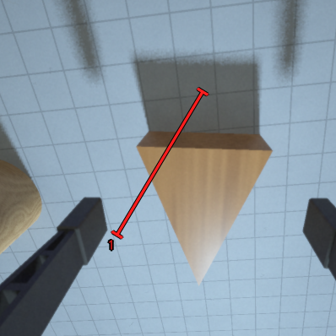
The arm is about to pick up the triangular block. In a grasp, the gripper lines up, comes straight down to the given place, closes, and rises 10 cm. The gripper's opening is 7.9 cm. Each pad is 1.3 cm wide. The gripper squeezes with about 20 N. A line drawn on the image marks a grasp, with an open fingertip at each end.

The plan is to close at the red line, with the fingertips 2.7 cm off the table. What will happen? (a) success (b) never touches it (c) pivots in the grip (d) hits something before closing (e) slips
b
